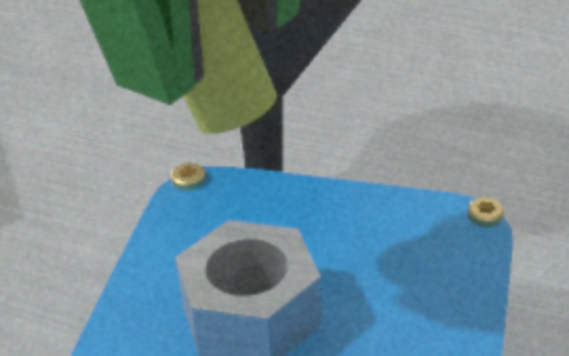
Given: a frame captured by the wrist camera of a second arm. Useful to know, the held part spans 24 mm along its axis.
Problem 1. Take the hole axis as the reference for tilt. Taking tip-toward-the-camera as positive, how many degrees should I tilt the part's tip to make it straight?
-9.5 degrees
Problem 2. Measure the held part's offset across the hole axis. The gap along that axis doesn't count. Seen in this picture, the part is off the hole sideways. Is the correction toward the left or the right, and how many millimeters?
Toward the left, 0.6 mm
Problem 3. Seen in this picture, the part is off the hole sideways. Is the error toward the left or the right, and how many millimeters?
Toward the right, 0.6 mm
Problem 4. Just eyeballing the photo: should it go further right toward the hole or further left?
It should go further left.
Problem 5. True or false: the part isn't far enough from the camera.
False
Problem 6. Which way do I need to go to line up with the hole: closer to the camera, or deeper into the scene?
Closer to the camera.
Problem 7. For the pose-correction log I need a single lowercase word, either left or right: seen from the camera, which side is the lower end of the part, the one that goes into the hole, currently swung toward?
right
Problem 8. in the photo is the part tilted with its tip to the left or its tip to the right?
right
